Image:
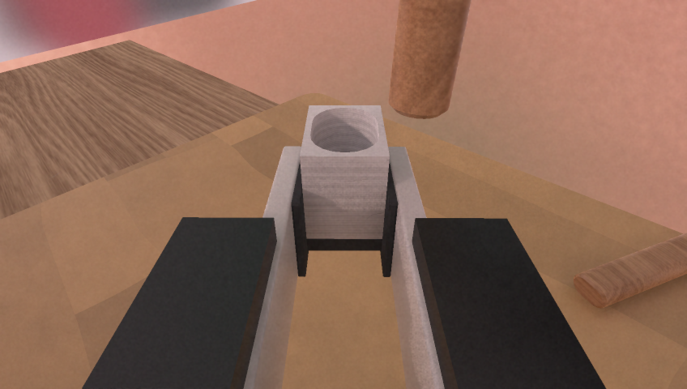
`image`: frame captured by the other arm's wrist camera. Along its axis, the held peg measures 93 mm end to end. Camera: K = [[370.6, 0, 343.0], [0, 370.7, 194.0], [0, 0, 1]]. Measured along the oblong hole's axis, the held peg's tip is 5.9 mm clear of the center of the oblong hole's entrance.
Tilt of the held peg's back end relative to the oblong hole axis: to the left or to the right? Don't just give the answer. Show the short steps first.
Tip at (418, 103)
10 mm back along its center line: (426, 53)
If it were straight, that would be at (424, 54)
The difference has a component of 1.6 px to the right
At about 5.27 px/mm, that's 1.6 / 5.27 = 0.3 mm
Its back end leans asin(0.3 / 10) = 2° that way, so its tip points to the left
Answer: right
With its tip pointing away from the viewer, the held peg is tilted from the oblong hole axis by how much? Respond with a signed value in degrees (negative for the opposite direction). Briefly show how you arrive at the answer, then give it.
If it were straight, the held peg would be seen about 67° from end-on
It's seen about 69° from end-on
Its back end leans 69 - 67 = 2° away from the viewer, so its tip points toward the viewer
Answer: -2
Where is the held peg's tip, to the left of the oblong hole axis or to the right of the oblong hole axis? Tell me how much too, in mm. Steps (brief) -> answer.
Tip at (418, 103), oblong hole at (344, 127)
Gap along the axis ≈ 5.9 mm
Pushed straight in, it lands at (414, 128)
Its miss has a component of 70.0 px to the right
Scale that way ≈ 4.59 px/mm
Offset = 70.0 / 4.59 = 15.3 mm
Answer: right, 15.3 mm
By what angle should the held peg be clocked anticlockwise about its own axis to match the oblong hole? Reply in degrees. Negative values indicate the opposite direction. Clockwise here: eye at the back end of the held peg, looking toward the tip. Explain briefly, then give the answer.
Across its tip, its midline runs from (395, 100) to (441, 106)
Matched to the oblong hole, that would run from (395, 102) to (441, 104)
So it's rolled about 12° clockwise
Answer: 12
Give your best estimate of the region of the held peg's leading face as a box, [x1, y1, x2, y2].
[393, 90, 441, 118]
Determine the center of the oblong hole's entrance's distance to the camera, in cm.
8.2 cm
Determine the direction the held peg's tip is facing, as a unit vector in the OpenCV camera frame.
[-0.03, 0.82, 0.58]
